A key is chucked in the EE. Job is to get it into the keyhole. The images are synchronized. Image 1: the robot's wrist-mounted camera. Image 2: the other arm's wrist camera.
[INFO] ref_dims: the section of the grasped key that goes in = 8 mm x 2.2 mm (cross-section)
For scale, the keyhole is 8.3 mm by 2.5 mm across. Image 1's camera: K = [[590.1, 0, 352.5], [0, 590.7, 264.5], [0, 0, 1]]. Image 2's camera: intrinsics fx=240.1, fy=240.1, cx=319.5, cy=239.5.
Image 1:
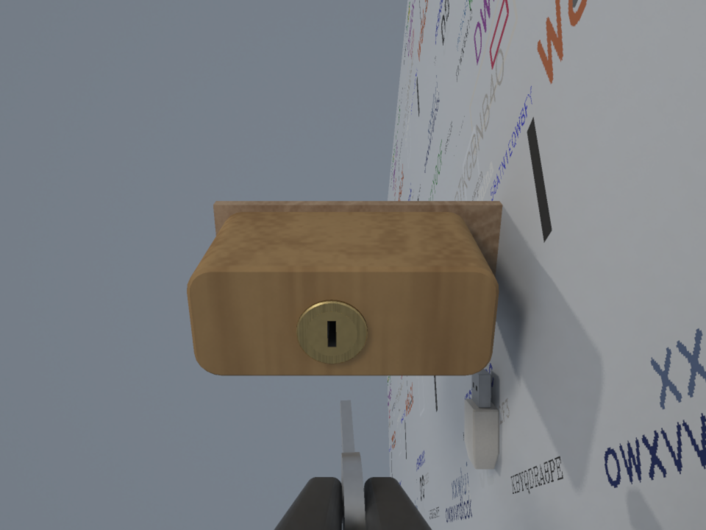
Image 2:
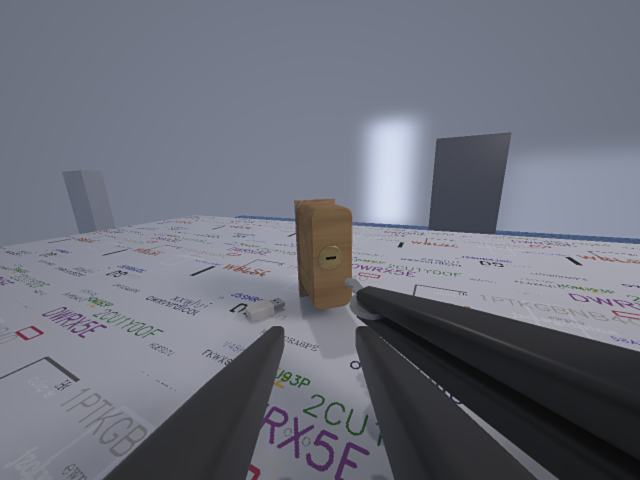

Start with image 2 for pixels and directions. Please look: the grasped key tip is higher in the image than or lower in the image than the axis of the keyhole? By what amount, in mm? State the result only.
4 mm lower
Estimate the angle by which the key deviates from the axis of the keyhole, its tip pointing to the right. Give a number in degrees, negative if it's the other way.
1
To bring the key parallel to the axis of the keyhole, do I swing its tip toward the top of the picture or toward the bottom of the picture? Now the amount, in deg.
3 degrees down
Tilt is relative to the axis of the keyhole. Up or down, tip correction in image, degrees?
Down 3°
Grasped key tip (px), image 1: (345, 407)
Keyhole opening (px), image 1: (331, 334)
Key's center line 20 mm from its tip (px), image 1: (349, 471)
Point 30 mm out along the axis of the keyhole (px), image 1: (327, 398)
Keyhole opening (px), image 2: (330, 258)
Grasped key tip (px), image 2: (348, 279)
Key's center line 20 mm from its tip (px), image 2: (361, 294)
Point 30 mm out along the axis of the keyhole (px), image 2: (344, 271)
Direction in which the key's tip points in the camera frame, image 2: [-0.26, -0.29, 0.92]
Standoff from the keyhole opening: 34 mm
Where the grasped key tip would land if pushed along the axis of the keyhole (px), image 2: (332, 262)
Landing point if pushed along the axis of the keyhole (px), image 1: (346, 331)
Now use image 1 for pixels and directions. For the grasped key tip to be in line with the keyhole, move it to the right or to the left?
Left
